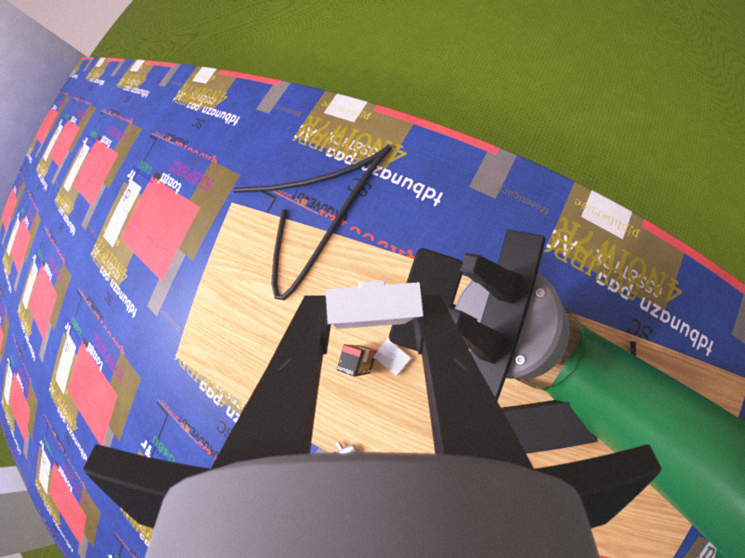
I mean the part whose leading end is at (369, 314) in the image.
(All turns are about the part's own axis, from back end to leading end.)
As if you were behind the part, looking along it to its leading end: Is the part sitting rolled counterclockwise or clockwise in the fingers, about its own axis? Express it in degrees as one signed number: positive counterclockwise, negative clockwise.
5
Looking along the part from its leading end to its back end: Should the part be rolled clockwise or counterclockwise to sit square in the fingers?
Counterclockwise
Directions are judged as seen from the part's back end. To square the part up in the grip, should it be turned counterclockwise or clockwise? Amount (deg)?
Clockwise, 5 degrees
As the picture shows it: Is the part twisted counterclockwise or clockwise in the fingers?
Counterclockwise
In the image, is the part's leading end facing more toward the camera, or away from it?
Away
